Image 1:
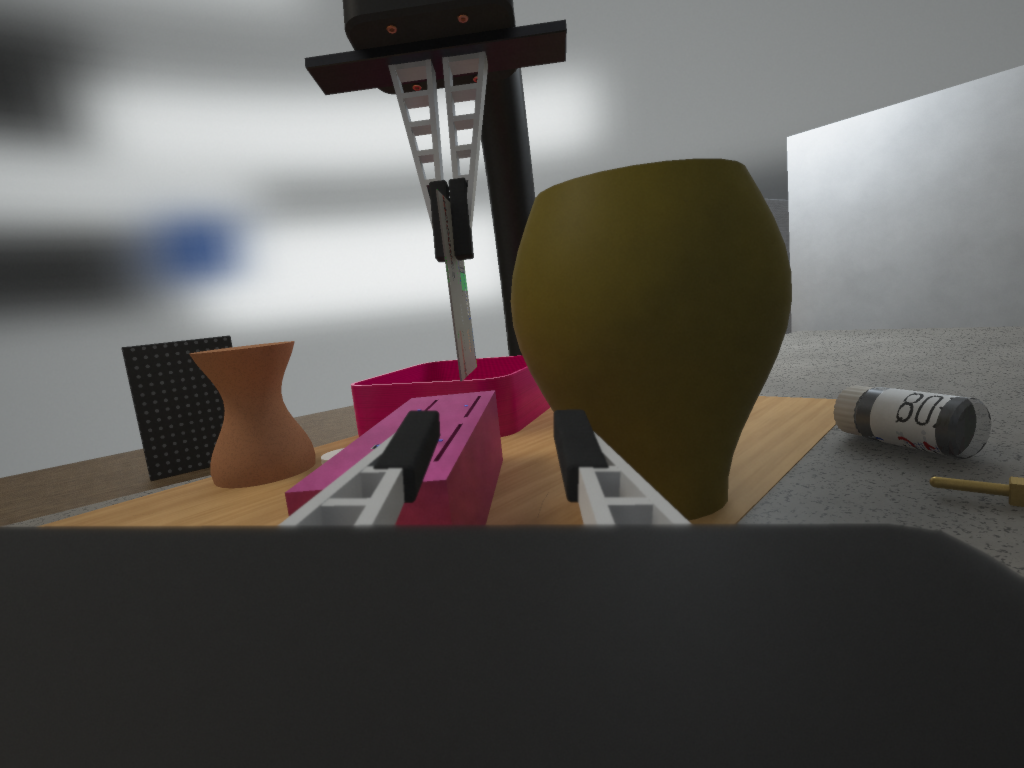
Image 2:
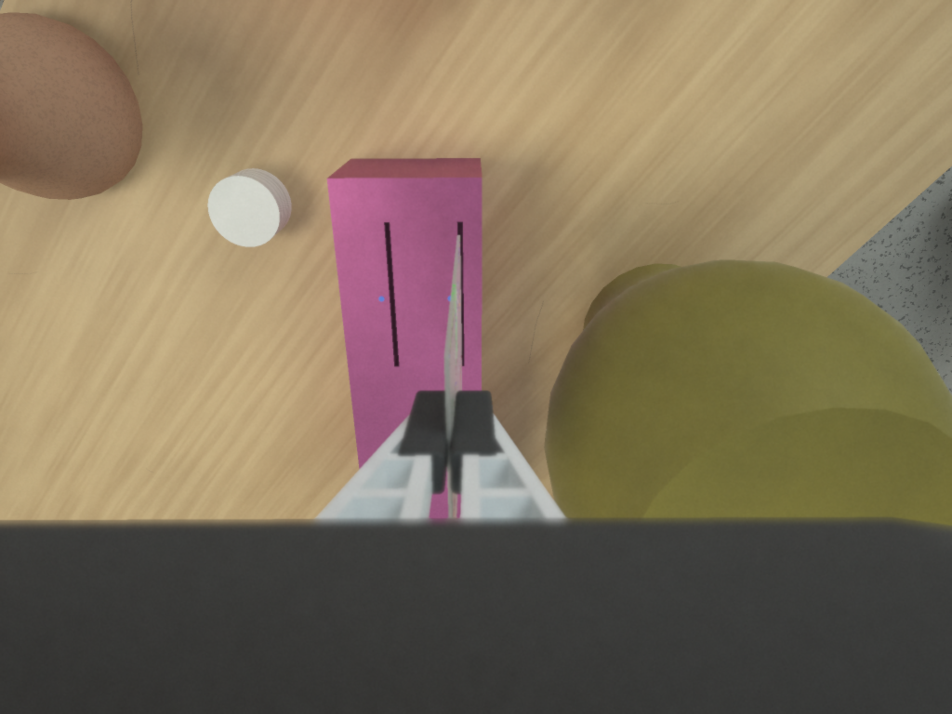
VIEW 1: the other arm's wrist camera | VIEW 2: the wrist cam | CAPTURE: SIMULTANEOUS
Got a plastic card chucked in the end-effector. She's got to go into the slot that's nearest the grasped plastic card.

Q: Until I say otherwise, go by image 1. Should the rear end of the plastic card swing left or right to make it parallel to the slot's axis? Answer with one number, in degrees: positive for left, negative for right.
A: -0.4
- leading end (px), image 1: (469, 373)
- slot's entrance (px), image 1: (473, 405)
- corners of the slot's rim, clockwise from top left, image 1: (478, 396), (481, 395), (467, 416), (463, 417)
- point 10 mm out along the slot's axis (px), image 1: (471, 386)
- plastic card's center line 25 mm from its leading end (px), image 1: (463, 325)
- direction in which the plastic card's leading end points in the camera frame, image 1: [0.11, 0.98, 0.15]
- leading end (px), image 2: (459, 314)
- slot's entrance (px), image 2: (461, 298)
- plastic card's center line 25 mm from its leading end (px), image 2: (457, 347)
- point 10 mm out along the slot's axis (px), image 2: (460, 308)
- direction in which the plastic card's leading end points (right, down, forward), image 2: [0.01, -0.45, 0.89]
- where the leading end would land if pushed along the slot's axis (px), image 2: (460, 297)
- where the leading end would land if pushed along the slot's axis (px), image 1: (473, 405)
